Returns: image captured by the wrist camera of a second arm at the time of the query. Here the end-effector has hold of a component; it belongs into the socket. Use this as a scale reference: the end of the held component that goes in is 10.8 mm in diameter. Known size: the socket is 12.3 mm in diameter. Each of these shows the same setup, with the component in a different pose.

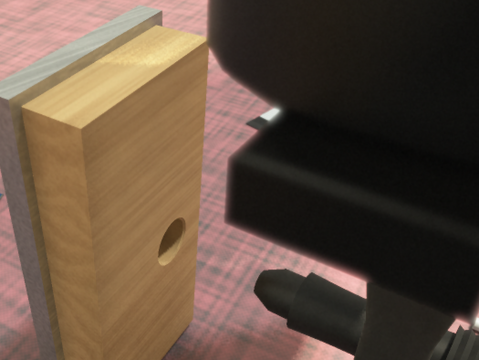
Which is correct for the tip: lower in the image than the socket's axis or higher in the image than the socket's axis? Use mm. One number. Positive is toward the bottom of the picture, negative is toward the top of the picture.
0.3
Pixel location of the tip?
(260, 281)
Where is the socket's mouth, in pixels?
(172, 241)
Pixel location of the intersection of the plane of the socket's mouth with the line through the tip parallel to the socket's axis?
(173, 243)
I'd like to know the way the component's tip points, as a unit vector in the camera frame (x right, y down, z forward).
[-0.79, -0.35, 0.50]
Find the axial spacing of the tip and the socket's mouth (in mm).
24.5 mm

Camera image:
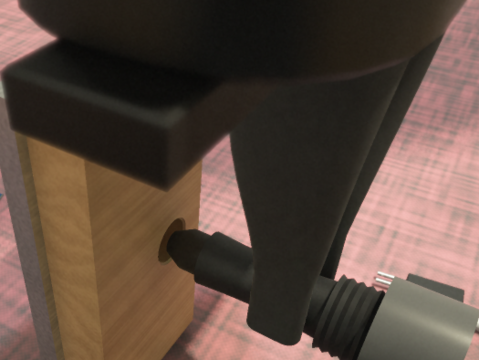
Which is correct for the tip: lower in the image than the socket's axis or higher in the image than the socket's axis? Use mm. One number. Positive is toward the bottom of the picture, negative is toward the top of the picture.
0.0
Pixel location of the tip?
(172, 241)
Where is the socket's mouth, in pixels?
(172, 241)
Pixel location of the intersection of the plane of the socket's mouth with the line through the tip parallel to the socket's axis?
(172, 241)
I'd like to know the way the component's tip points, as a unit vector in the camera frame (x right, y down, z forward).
[-0.82, -0.35, 0.46]
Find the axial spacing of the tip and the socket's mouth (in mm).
0.2 mm

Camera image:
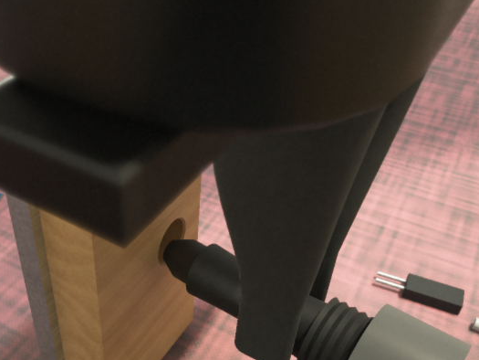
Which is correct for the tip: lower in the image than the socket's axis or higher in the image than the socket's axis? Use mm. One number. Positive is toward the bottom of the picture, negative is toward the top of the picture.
2.3
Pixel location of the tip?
(170, 250)
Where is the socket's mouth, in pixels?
(172, 241)
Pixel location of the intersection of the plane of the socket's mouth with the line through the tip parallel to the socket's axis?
(168, 249)
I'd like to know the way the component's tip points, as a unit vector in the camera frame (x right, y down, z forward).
[-0.75, -0.40, 0.53]
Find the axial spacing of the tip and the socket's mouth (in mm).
0.5 mm

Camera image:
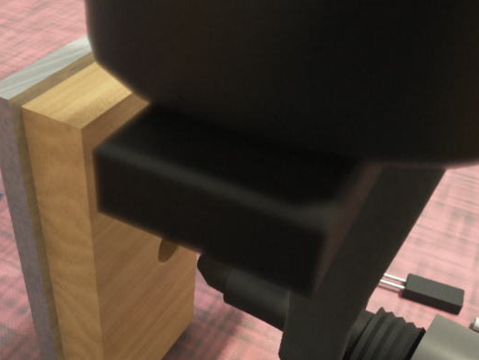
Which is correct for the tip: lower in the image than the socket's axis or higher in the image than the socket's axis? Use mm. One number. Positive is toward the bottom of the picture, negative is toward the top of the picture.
0.6
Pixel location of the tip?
(204, 258)
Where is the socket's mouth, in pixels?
(172, 241)
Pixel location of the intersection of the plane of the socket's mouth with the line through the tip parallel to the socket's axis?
(171, 243)
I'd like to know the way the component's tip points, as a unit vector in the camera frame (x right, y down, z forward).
[-0.76, -0.40, 0.51]
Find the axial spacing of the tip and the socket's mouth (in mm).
9.6 mm
